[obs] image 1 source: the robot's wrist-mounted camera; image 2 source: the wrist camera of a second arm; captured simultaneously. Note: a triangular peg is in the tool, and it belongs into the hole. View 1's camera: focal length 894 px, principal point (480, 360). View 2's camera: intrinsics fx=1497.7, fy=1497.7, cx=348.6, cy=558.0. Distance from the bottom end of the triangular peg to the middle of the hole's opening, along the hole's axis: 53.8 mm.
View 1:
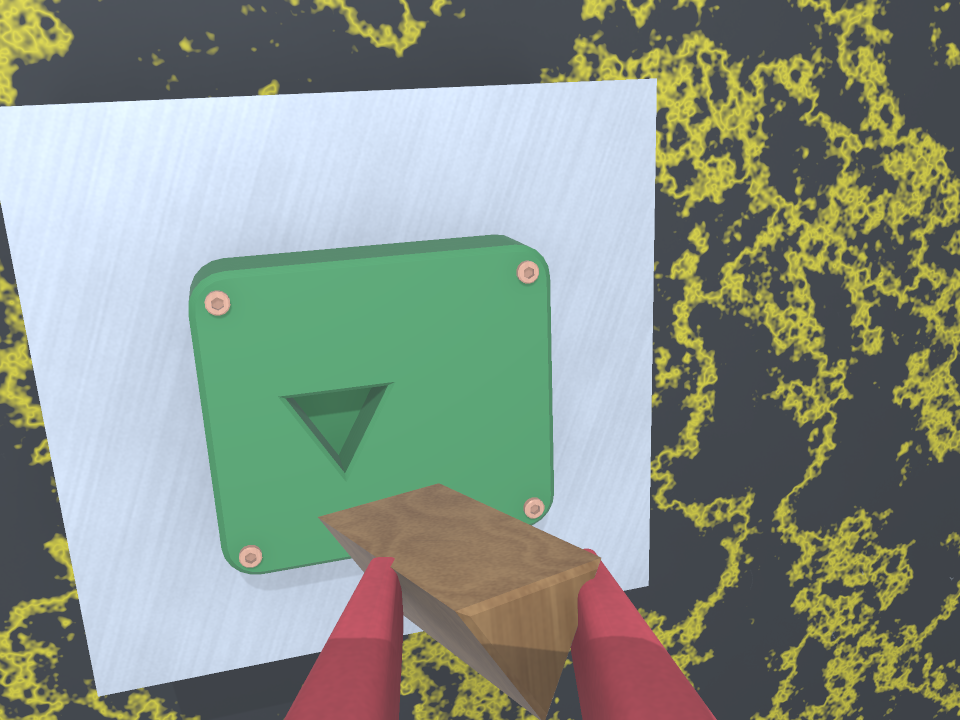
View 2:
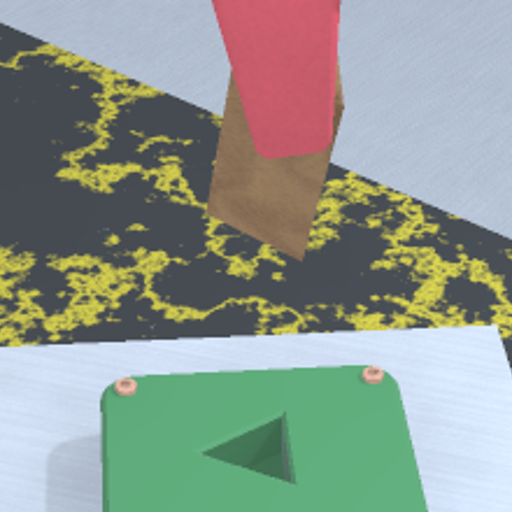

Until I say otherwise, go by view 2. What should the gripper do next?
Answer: Tilt the triangular peg's tail end 8.5° left and 15.5° farther from the camera, pivoting on its tip. Shift the triangular peg 2 mm left and 1 mm closer to the camera. Then push it straight in.
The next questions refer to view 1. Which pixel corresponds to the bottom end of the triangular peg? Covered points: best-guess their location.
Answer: (382, 534)
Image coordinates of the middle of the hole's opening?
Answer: (340, 420)
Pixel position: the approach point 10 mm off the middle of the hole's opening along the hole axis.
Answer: (347, 438)
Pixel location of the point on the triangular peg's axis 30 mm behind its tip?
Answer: (494, 604)
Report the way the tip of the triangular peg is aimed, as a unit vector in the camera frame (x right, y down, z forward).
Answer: [-0.53, -0.11, 0.84]
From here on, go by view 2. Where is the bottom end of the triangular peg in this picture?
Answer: (267, 220)
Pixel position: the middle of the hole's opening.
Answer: (257, 447)
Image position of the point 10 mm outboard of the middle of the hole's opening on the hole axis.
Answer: (257, 410)
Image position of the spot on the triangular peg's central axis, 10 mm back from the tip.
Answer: (275, 182)
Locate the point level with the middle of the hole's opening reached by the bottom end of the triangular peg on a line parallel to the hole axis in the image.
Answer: (265, 443)
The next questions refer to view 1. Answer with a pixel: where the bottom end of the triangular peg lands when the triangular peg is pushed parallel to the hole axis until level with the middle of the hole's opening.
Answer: (334, 413)
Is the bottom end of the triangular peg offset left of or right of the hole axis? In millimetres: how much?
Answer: left, 1 mm
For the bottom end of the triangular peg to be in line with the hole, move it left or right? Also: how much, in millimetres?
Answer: right, 1 mm
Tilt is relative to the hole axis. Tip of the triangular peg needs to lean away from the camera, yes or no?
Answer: No
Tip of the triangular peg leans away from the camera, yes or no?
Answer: Yes
